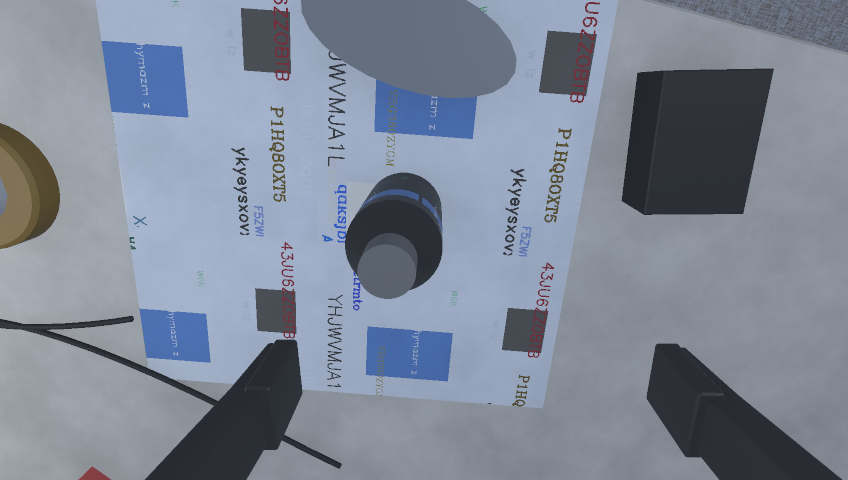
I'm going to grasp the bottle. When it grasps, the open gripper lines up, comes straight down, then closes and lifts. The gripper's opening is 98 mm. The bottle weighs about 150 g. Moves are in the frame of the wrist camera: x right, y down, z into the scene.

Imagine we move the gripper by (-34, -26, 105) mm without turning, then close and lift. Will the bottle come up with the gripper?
Yes
